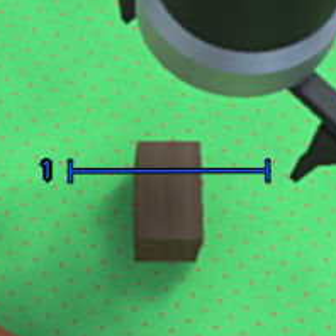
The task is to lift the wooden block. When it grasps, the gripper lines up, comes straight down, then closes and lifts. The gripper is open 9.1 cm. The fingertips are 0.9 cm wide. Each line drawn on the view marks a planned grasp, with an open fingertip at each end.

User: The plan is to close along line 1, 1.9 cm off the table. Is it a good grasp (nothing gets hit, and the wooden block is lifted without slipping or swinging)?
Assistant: Yes.
